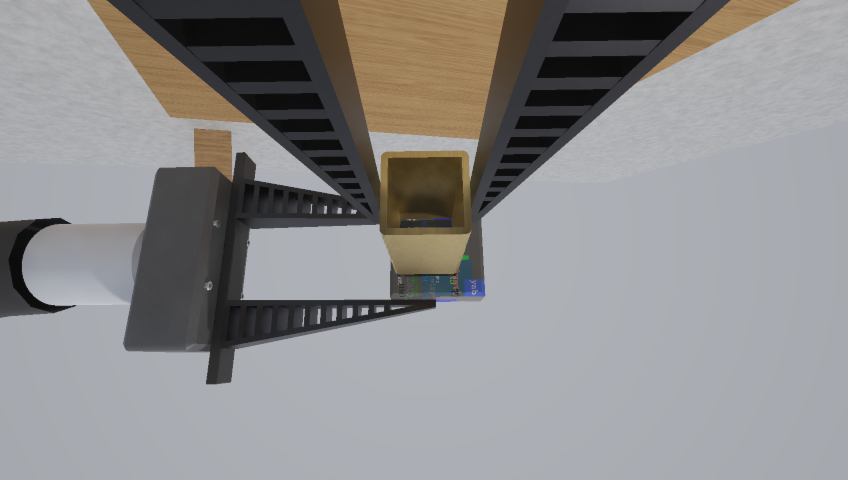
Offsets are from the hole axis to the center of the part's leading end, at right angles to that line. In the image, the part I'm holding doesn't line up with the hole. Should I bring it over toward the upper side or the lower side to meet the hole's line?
upper
